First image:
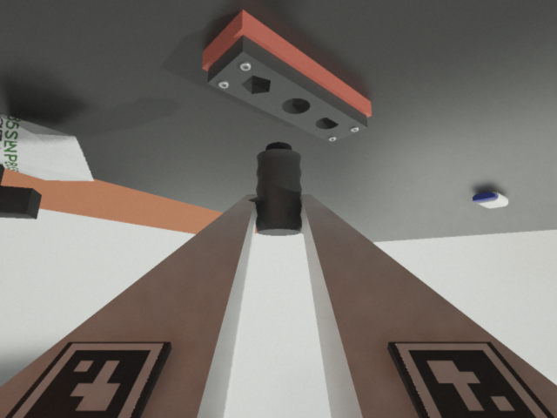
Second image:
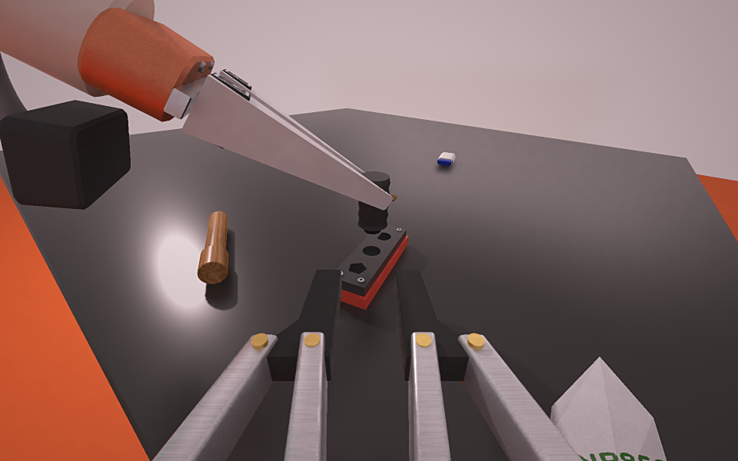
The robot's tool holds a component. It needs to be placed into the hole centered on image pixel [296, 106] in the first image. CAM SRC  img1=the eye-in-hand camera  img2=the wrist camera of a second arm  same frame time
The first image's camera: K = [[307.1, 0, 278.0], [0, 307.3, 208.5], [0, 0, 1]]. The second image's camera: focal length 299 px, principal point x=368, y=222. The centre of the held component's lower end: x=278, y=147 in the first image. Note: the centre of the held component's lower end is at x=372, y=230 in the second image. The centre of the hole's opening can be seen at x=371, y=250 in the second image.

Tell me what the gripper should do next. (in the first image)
Move the component 9.1 mm right and 3.7 mm farther from the camera. Then guide it straight in.
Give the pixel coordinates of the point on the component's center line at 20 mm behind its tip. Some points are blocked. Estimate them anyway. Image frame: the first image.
x=278, y=185
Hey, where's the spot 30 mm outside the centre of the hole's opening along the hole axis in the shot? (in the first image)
x=296, y=159
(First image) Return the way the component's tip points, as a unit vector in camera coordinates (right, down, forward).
[0.00, -0.97, 0.23]
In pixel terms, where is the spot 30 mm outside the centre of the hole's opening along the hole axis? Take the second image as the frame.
x=372, y=218
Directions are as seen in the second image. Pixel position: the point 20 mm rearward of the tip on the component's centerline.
x=373, y=206
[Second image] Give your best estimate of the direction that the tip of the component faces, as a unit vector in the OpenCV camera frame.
[-0.03, 0.88, 0.47]
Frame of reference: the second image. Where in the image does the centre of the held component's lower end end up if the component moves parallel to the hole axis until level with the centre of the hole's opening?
x=371, y=257
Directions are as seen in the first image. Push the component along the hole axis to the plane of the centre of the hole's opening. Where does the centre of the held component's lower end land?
x=278, y=102
